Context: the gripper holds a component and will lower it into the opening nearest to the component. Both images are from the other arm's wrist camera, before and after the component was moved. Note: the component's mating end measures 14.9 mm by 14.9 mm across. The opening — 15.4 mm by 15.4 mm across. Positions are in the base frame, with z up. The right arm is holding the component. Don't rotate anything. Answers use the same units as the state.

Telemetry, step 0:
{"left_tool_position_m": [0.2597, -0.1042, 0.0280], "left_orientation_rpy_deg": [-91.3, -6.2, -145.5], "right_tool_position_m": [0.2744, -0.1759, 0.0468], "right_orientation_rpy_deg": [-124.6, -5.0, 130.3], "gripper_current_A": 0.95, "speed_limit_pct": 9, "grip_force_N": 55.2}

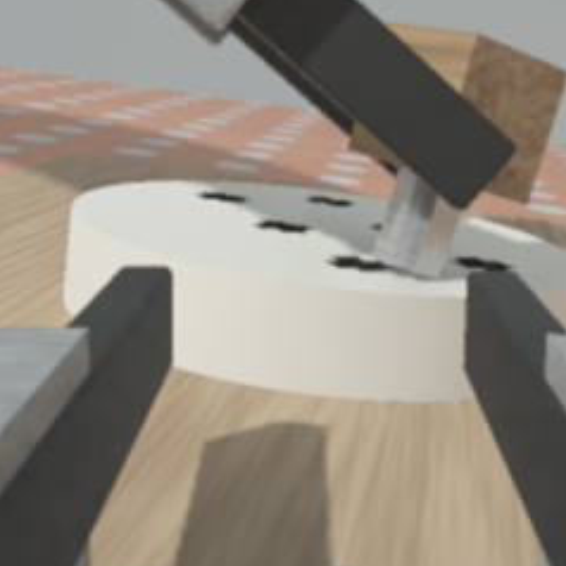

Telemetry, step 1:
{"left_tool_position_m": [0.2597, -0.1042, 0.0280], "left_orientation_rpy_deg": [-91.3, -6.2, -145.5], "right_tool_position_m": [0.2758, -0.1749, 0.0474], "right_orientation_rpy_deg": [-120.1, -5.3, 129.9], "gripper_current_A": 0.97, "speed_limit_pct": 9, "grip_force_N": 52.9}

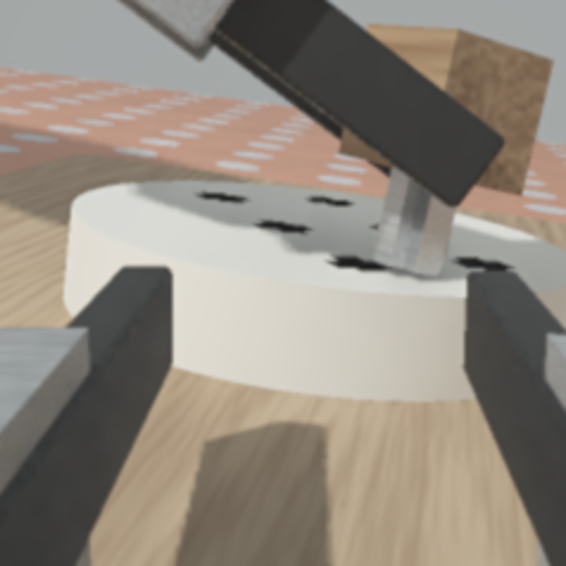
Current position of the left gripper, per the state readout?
[0.2597, -0.1042, 0.0280]
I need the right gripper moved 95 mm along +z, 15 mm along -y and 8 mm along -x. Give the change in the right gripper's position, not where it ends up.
[-0.0080, -0.0150, 0.0950]
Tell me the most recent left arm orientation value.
[-91.3, -6.2, -145.5]
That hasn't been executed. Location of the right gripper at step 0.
[0.2744, -0.1759, 0.0468]
